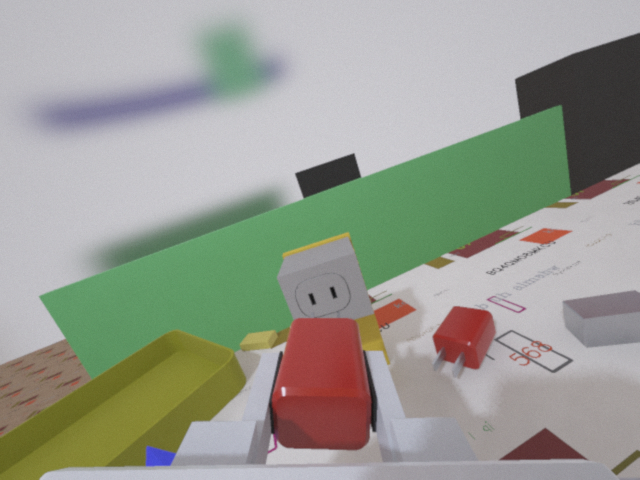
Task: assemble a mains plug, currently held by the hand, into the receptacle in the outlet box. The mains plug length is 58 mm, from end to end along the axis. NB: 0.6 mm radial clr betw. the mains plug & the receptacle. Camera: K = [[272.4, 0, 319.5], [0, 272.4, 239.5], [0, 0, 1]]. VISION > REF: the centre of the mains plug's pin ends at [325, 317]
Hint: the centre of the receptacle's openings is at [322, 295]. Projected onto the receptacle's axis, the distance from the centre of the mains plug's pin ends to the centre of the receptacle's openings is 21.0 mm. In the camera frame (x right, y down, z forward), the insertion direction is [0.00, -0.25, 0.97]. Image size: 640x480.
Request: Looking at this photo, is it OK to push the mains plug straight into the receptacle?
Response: No. Swing the mains plug's back end 3° to the right, pivoting on its tip. Twist it 18° anticlockwise, as seen from its back end. Shift the mains plug 1.1 mm to the left and 1.5 mm nearer to the camera. Then slide it straight in.
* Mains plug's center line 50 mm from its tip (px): [322, 400]
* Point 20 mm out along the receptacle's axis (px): [323, 313]
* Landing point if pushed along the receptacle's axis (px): [324, 298]
